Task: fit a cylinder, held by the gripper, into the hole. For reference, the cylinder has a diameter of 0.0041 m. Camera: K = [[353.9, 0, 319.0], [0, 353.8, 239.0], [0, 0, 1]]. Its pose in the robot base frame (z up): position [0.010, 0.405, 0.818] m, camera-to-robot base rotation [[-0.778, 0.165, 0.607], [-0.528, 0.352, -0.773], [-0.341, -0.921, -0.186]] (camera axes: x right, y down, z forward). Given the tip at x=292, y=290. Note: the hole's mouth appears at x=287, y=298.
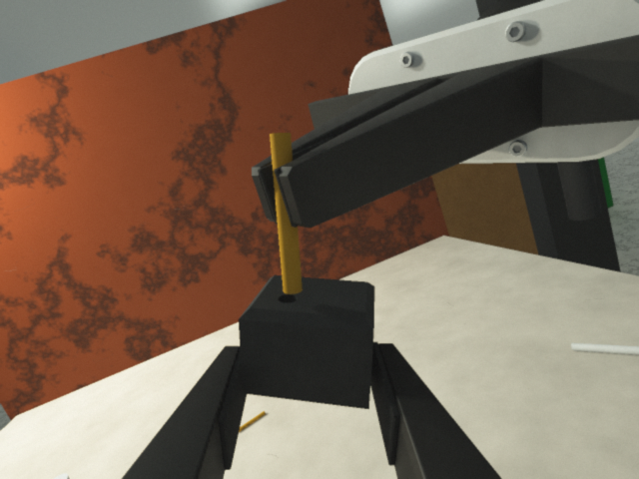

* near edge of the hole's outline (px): x=287, y=303
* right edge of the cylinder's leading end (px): x=302, y=289
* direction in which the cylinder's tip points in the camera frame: [0.06, 0.97, 0.22]
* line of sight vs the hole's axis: 64°
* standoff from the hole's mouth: 2.8 mm
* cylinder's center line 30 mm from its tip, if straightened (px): x=291, y=145
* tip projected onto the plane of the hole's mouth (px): x=292, y=302
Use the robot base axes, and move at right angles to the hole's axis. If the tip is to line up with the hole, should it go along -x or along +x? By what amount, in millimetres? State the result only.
+x, 2.0 mm
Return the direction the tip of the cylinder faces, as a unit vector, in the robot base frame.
[0.25, 0.14, -0.96]
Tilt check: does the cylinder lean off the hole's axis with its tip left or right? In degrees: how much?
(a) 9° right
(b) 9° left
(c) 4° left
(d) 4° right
d
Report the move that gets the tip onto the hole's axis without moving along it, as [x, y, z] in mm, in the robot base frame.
[2.0, -1.0, 0.6]
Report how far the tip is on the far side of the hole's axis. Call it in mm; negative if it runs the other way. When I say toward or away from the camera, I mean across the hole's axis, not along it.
-2.1
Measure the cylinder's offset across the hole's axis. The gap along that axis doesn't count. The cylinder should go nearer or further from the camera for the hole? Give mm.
Further, 2.1 mm.
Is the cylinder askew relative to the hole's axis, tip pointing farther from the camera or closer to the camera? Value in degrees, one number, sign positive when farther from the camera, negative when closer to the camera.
-4
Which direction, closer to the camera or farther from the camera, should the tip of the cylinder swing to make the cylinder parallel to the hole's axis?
farther
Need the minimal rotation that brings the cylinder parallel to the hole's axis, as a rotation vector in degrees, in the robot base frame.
[0, -5, -1]
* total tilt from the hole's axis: 5°
